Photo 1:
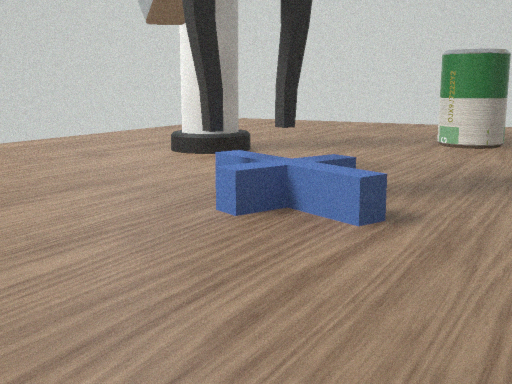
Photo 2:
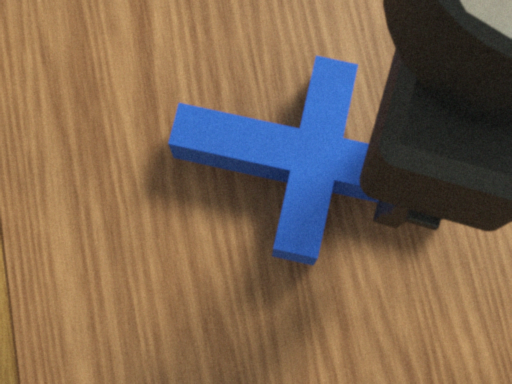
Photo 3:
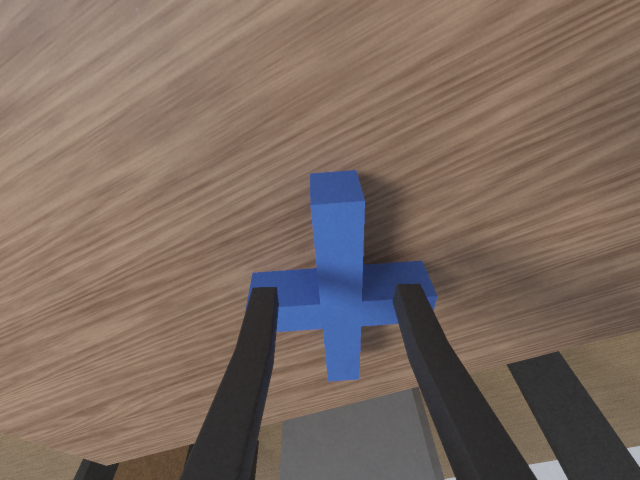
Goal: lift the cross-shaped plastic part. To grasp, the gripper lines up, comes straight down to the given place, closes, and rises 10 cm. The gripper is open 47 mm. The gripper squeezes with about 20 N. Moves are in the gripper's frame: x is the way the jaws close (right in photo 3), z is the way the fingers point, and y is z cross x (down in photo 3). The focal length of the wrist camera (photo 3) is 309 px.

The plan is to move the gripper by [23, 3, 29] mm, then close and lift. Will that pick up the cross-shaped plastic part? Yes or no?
No

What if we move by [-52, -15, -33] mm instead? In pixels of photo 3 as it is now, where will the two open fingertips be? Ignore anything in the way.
[81, 355] and [249, 351]

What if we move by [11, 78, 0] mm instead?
[308, 387] and [391, 385]

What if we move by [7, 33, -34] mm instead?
[297, 421] and [419, 417]

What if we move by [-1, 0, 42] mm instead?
[281, 232] and [374, 230]

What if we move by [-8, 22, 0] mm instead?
[262, 329] and [367, 326]

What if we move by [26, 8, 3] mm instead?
[340, 301] and [449, 299]

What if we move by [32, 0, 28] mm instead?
[350, 248] and [448, 247]
